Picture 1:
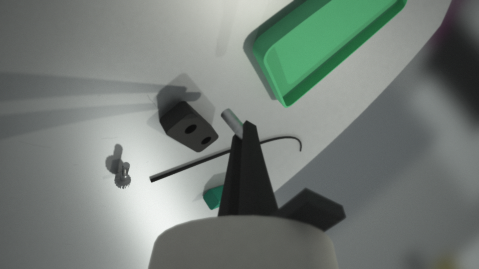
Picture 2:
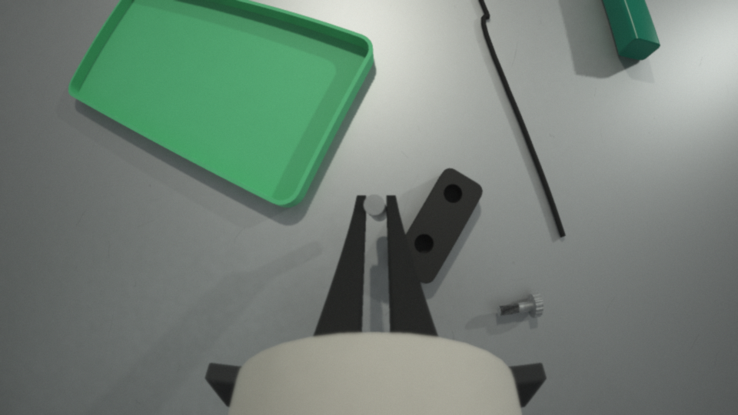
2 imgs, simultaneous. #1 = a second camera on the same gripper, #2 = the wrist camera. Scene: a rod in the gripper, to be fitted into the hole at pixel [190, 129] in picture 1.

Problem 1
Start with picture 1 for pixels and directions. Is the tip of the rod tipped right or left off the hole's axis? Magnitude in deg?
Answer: left, 2°
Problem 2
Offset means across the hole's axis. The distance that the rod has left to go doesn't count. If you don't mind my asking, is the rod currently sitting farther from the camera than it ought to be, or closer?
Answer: closer
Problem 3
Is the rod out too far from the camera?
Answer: No
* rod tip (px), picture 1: [225, 112]
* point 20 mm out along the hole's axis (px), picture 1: [204, 149]
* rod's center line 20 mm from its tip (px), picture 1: [241, 131]
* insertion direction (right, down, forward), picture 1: [-0.56, -0.73, 0.39]
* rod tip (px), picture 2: [379, 212]
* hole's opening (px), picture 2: [424, 243]
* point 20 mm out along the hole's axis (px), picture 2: [428, 242]
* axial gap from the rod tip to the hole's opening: 0.7 cm
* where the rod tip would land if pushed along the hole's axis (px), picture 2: [379, 214]
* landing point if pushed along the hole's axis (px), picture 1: [220, 106]
